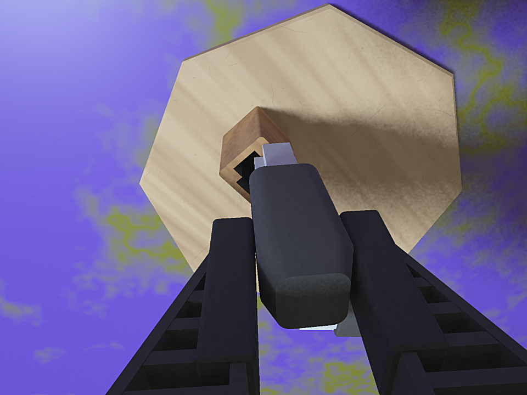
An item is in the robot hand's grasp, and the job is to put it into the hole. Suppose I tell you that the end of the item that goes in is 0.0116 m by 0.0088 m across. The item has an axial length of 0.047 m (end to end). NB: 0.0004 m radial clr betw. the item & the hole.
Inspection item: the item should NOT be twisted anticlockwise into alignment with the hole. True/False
False
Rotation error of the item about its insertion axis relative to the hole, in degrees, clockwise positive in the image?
+39
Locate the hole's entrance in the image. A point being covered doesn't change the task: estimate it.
(260, 175)
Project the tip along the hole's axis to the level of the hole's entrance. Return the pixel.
(276, 163)
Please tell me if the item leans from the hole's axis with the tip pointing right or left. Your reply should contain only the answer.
left
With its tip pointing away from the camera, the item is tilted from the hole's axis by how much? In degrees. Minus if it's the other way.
1
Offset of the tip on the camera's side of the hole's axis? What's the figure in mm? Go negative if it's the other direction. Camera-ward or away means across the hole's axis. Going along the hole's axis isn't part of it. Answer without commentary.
2.7
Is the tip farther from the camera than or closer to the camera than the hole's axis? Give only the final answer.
closer
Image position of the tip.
(276, 164)
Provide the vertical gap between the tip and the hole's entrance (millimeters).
0.4
